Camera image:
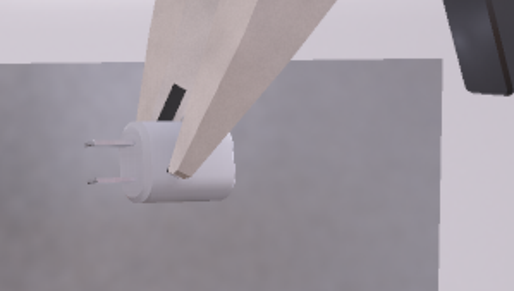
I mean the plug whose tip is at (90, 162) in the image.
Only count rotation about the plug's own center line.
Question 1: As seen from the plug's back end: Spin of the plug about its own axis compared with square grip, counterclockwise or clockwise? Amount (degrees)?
13 degrees clockwise

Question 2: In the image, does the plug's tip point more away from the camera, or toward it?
Toward

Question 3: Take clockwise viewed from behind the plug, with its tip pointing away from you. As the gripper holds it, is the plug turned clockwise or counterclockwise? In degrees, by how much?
13 degrees clockwise

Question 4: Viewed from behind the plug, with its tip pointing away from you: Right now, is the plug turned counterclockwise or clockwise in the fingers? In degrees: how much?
13 degrees clockwise

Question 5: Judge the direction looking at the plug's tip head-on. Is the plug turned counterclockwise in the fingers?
Yes
